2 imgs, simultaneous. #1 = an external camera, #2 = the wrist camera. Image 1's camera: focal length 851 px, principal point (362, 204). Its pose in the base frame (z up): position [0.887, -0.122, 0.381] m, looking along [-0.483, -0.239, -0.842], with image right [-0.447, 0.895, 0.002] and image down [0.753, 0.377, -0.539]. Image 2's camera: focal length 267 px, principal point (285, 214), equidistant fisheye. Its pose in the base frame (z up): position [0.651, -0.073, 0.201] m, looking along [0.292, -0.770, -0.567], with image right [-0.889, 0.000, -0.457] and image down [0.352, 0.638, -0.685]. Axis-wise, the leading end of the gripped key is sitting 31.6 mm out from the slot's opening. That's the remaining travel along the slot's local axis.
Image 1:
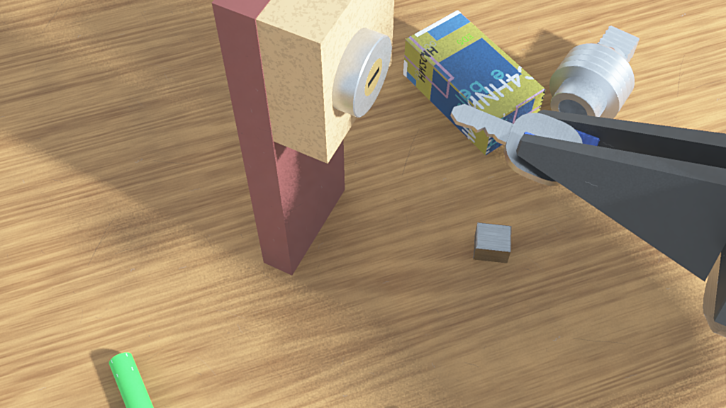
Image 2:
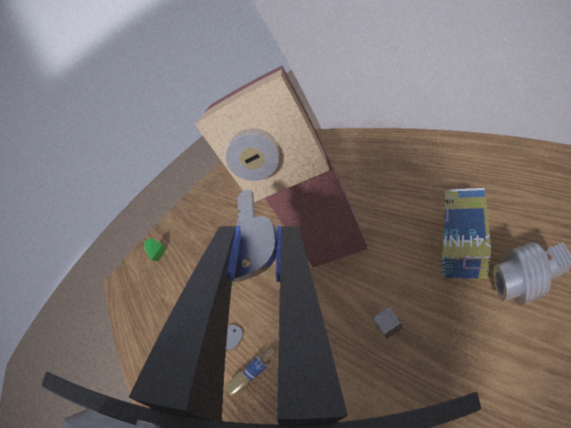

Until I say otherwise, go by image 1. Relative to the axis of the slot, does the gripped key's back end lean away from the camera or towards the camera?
away

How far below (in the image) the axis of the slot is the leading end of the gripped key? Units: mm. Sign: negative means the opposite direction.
+1

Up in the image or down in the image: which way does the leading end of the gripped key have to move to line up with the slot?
up

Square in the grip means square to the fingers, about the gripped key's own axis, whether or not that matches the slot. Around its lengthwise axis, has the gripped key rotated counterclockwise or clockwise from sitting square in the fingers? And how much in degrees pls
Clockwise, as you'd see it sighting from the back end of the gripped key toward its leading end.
28.6° counterclockwise
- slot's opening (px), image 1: (373, 77)
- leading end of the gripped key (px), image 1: (452, 111)
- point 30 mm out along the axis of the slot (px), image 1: (449, 106)
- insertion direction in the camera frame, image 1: [-0.89, -0.38, 0.24]
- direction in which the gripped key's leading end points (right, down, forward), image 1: [-0.92, -0.39, 0.08]
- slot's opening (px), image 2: (252, 158)
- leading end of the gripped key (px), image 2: (244, 191)
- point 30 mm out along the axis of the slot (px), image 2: (245, 187)
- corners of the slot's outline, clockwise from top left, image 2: (244, 160), (257, 153), (260, 157), (246, 163)
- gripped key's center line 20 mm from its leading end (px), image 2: (246, 221)
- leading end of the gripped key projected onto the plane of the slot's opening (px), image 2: (251, 160)
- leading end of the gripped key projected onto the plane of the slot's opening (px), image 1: (372, 80)

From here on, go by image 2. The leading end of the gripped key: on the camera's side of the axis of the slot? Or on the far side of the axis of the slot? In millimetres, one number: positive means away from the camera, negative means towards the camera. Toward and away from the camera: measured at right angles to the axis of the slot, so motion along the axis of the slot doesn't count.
+1

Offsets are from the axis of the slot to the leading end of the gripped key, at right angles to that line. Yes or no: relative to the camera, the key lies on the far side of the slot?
Yes
